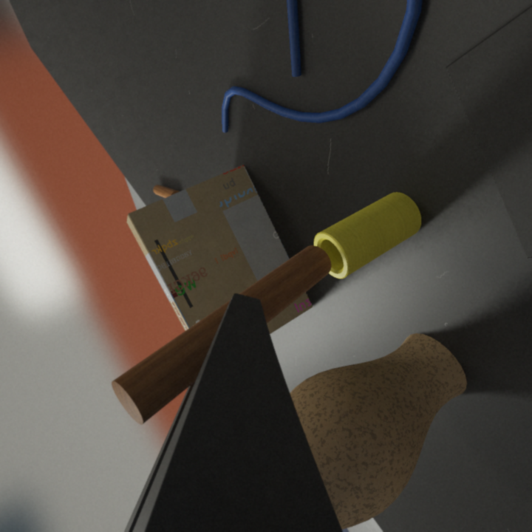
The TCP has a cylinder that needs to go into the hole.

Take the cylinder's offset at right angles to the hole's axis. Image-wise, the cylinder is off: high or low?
High
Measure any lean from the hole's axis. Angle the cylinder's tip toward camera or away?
toward
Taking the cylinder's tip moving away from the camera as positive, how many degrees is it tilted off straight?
17°
